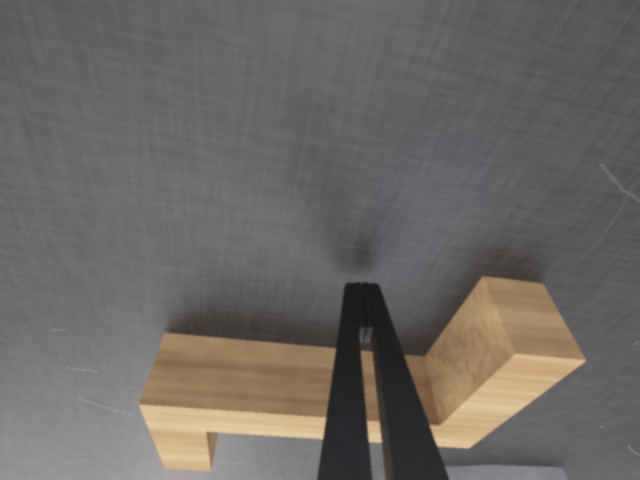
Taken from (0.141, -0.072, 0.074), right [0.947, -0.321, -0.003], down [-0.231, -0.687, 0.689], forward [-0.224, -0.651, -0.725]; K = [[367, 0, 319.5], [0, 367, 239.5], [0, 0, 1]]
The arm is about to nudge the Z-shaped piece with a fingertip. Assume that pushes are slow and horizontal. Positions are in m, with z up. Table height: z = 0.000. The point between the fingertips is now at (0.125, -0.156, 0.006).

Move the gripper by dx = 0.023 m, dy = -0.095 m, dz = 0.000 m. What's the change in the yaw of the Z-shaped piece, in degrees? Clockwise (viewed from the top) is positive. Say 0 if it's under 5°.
28
